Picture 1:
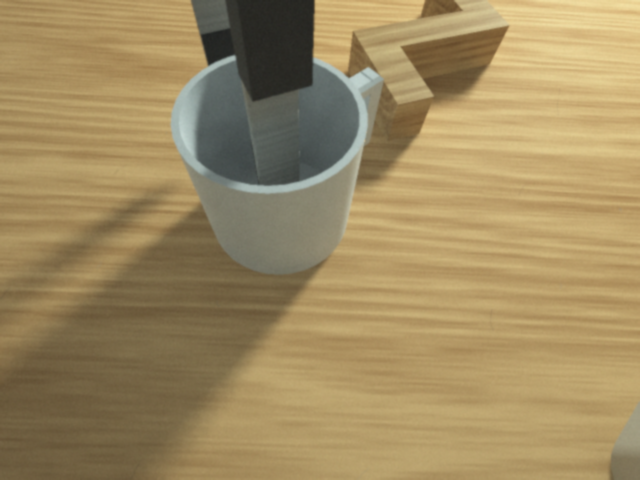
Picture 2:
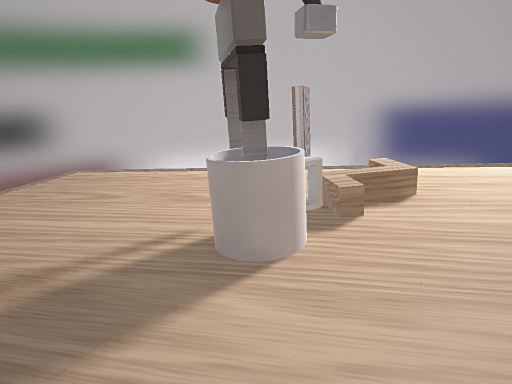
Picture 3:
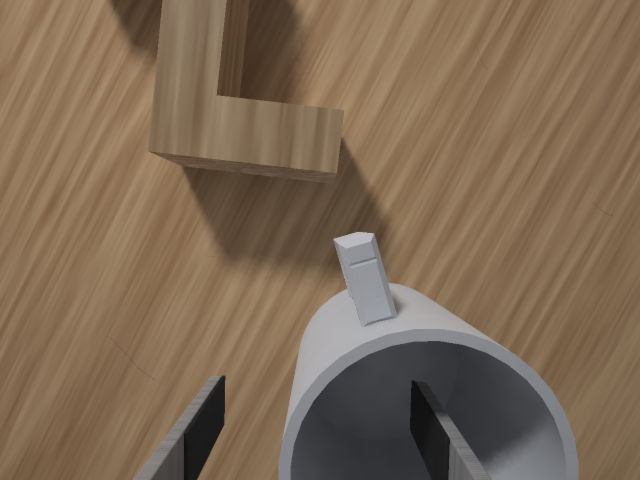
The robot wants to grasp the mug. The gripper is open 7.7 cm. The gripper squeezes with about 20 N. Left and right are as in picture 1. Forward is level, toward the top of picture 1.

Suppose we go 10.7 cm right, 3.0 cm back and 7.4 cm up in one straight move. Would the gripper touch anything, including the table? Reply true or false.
true
